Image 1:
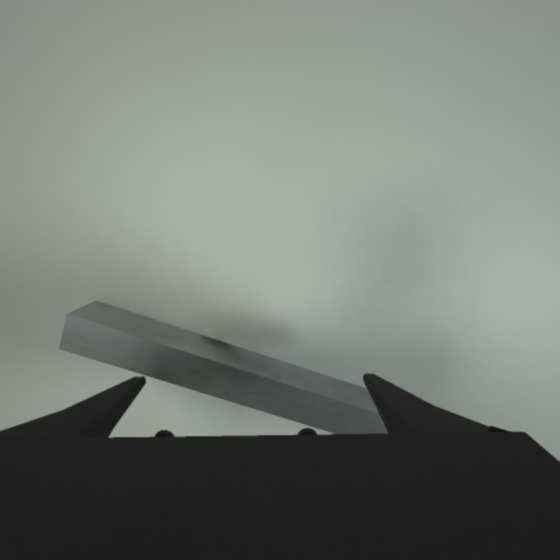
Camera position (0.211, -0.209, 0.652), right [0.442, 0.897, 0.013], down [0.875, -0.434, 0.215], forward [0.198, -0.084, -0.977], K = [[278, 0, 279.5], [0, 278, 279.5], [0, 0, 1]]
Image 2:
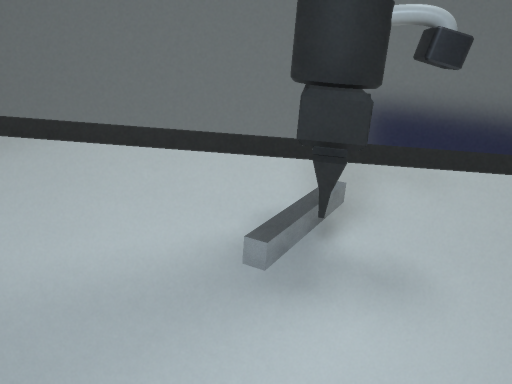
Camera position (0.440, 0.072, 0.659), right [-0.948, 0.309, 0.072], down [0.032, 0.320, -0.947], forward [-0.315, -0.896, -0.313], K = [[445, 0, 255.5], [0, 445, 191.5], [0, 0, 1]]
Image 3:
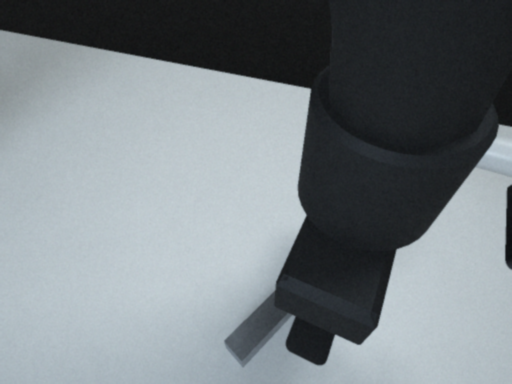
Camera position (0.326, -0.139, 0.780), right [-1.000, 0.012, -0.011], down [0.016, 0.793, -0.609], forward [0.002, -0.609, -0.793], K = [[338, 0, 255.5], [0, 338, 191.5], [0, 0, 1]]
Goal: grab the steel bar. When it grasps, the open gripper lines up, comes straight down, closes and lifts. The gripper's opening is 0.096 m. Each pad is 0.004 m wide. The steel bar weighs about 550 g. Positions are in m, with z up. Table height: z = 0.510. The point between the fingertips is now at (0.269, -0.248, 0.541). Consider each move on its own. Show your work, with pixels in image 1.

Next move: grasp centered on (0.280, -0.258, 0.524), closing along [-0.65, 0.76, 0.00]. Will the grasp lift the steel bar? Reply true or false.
Open fingertips: (217, 457) and (287, 302)
Their height above the table: 0.014 m
Way in: clear.
The fingers overlap it by 0.007 m from their tips.
Width at the pads: 0.018 m
Once gripped, the pads press on it head-on.
Weight: about 550 g
Center of mass: (252, 378), 0.000 m horizontally from the middle of where it's gripped
The pads can hold that.
Answer: true

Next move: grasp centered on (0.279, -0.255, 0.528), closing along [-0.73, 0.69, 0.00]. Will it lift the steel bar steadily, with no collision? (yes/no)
Open fingertips: (228, 462) and (281, 296)
Their height above the table: 0.018 m
Way in: clear.
The fingers overlap it by 0.003 m from their tips.
Width at the pads: 0.018 m
Once gripped, the pads press on it head-on.
Weight: about 550 g
Center of mass: (252, 378), 0.001 m horizontally from the middle of where it's gripped
The pads can hold that.
Answer: yes

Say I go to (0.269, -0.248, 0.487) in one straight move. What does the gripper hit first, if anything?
Path of the gripper's tip: (254, 378) to (261, 330)
Height above the table: 0.031 m to -0.023 m
After 0.010 m, a finger hits the steel bar at (148, 369).
Answer: The steel bar

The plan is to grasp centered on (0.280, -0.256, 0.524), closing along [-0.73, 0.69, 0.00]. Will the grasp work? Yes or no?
Open fingertips: (229, 458) and (280, 297)
Their height above the table: 0.014 m
Way in: clear.
The fingers overlap it by 0.007 m from their tips.
Width at the pads: 0.018 m
Once gripped, the pads press on it head-on.
Weight: about 550 g
Center of mass: (252, 378), 0.001 m horizontally from the middle of where it's gripped
The pads can hold that.
Answer: Yes

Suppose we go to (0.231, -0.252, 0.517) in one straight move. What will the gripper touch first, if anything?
Path of the gripper's tip: (254, 378) to (217, 293)
Height above the table: 0.031 m to 0.007 m
After 0.019 m, a finger hits the steel bar at (127, 343).
Answer: The steel bar

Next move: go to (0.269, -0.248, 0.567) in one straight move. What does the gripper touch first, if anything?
Path of the gripper's tip: (254, 378) to (249, 419)
Height above the table: 0.031 m to 0.057 m
Nothing is in the way.
Answer: Nothing
